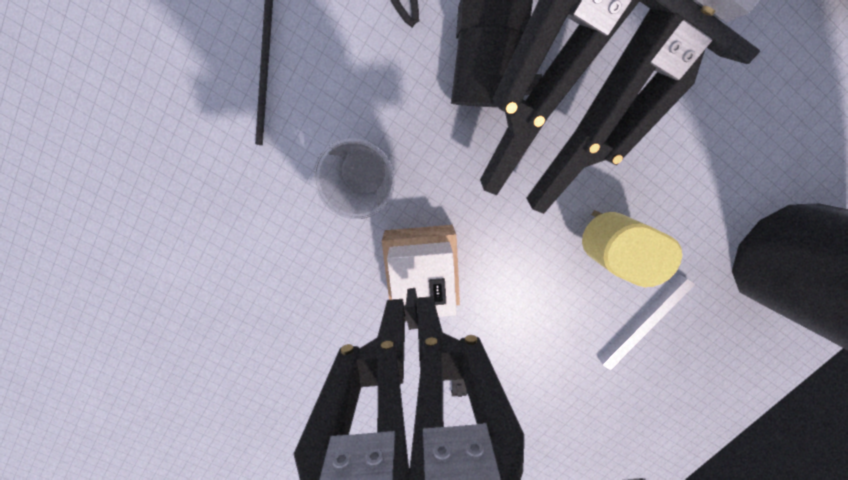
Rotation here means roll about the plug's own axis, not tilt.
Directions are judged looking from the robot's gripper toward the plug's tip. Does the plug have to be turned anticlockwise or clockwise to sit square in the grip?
Clockwise
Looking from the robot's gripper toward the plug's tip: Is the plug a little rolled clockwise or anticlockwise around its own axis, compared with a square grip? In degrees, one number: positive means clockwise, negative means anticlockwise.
-6.2
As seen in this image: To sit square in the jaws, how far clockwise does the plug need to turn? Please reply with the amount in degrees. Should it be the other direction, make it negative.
6.2
